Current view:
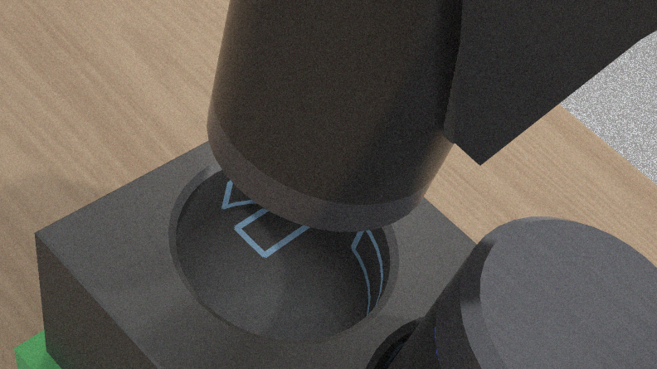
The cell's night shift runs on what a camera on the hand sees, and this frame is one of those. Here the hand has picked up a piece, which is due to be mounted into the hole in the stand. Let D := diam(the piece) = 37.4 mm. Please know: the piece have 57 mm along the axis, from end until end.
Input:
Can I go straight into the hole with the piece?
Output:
Not yet. Swing the piece's rear end 2 deg nearer to the camera, pivoting on its lower end. Then guide it straight in.
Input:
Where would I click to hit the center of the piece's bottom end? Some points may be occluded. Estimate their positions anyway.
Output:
(320, 148)
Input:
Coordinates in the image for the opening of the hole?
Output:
(288, 239)
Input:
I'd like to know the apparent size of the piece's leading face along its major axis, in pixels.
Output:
205 px
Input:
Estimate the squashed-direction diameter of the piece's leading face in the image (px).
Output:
140 px
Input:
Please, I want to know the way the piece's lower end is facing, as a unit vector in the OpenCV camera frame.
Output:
[-0.30, 0.61, 0.74]
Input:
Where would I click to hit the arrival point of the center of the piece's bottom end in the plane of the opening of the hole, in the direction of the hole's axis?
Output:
(287, 238)
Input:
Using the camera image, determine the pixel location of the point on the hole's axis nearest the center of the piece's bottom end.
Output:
(321, 149)
